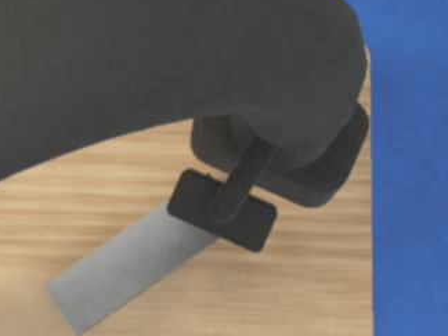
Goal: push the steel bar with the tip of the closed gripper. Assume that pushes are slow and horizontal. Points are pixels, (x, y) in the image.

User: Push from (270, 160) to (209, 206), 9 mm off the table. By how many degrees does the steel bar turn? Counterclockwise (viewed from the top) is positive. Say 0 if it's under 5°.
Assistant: 0

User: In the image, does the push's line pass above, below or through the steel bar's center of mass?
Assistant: Through it

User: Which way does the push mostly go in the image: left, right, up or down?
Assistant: left
